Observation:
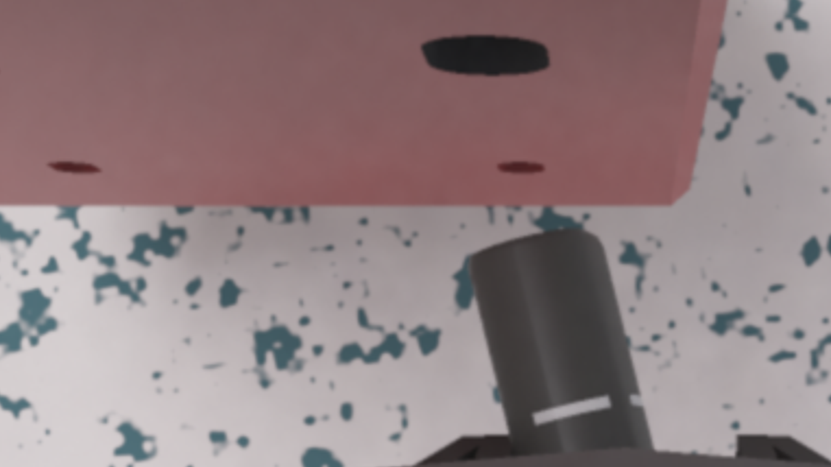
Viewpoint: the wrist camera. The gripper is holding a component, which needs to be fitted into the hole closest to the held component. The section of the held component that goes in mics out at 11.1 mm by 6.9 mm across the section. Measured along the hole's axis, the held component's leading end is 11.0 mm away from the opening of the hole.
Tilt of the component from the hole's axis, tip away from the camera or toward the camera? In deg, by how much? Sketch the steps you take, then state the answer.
If it were straight, the component would be seen about 83° from end-on
It's seen about 82° from end-on
Its tail end leans 83 - 82 = 1° toward the camera, so its tip points away from the camera
So: Away, 1 degree
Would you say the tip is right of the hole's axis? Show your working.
Tip at [534, 247], hole at [486, 56]
Gap along the axis ≈ 11.0 mm
Pushed straight in, it lands at [535, 55]
Its miss has a component of 48.8 px right
Scale that way ≈ 17.64 px/mm
Offset = 48.8 / 17.64 = 2.8 mm
So: Yes
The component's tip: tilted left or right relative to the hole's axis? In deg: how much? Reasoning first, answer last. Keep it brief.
Tip at [534, 247]
10 mm back along its center line: [577, 419]
If it were straight, that would be at [534, 425]
The difference has a component of 42.9 px right
At about 17.83 px/mm, that's 42.9 / 17.83 = 2.4 mm
Its tail end leans asin(2.4 / 10) = 14° that way, so its tip points left
So: Left, 14 degrees
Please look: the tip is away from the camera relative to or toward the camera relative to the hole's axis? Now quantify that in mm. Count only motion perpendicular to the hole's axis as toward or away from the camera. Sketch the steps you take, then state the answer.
Tip at [534, 247], hole at [486, 56]
Gap along the axis ≈ 11.0 mm
Pushed straight in, it lands at [535, 55]
Its miss has a component of 1.9 px toward the camera
Scale that way ≈ 3.62 px/mm
Offset = 1.9 / 3.62 = 0.5 mm
So: Toward, 0.5 mm
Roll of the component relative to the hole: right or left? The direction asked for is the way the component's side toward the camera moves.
Left
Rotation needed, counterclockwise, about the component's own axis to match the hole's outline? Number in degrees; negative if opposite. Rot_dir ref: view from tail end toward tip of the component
-11
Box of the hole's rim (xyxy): [421, 35, 550, 75]
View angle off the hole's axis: 78 degrees
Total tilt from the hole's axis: 14 degrees
